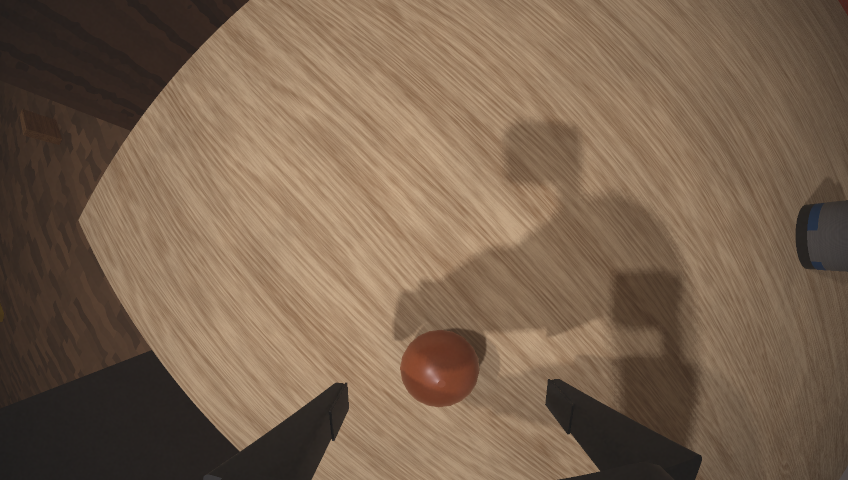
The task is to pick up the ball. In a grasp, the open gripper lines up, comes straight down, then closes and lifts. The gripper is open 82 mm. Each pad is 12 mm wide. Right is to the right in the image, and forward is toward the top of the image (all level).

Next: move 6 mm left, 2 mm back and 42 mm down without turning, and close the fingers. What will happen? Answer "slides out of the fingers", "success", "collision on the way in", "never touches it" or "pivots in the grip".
success

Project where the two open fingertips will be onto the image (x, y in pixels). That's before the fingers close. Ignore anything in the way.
(353, 366) and (509, 365)

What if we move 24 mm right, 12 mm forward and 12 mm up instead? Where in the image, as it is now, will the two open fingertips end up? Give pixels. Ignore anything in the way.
(404, 381) and (613, 368)

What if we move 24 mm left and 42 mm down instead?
(321, 360) and (477, 363)

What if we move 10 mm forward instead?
(348, 373) and (549, 370)

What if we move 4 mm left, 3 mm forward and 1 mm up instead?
(338, 388) and (538, 386)

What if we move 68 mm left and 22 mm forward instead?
(203, 333) and (381, 347)

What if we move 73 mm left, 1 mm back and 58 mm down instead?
(252, 346) and (384, 354)

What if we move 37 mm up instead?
(325, 442) and (581, 434)
